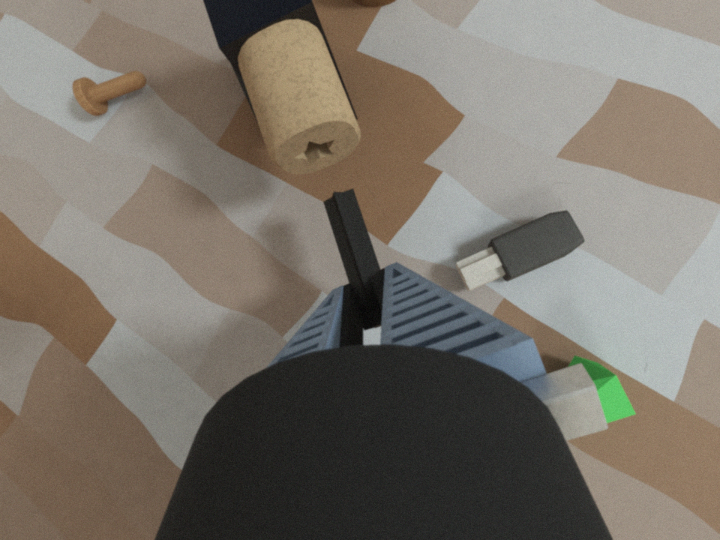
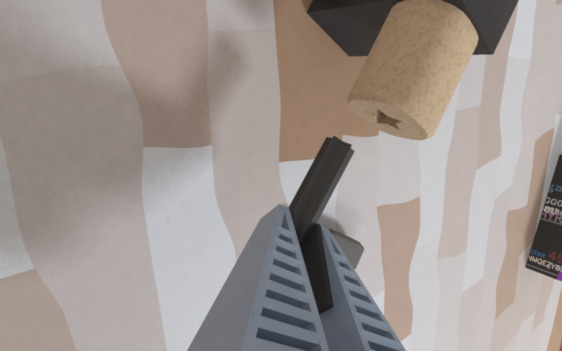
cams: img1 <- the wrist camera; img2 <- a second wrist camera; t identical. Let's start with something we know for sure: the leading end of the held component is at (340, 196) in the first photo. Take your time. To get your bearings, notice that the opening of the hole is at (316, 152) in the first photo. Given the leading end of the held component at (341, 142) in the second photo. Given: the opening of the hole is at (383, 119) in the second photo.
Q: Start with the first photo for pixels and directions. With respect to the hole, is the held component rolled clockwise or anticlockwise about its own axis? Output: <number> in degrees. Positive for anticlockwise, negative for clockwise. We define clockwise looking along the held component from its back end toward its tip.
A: 7.4
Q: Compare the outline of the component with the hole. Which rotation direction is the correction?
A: Clockwise
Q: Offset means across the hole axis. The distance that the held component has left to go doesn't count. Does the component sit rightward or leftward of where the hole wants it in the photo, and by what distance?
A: Rightward, 2.2 mm
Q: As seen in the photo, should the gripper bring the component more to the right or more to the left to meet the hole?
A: It should bring it more to the left.
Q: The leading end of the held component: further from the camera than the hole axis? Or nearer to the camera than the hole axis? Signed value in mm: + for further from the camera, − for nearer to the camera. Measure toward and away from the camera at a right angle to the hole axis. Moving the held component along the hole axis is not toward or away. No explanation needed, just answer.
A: 13.7
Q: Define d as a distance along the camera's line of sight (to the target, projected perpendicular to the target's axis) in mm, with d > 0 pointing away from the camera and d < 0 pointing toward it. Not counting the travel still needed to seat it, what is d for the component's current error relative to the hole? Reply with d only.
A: 13.7
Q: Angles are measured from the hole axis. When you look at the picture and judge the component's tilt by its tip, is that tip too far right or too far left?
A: The tip is too far right.
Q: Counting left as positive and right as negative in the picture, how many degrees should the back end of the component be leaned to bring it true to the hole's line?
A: -2.2°
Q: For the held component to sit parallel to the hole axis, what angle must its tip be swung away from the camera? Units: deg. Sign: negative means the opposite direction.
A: 0.4
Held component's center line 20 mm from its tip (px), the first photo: (357, 249)
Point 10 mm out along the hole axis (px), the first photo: (326, 179)
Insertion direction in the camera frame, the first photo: [-0.34, -0.92, 0.22]
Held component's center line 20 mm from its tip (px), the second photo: (315, 191)
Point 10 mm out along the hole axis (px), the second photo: (371, 145)
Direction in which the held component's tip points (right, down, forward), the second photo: [0.48, -0.87, 0.10]
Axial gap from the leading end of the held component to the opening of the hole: 11.4 mm
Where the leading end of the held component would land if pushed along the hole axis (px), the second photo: (354, 115)
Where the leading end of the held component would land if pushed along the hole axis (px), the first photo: (329, 168)
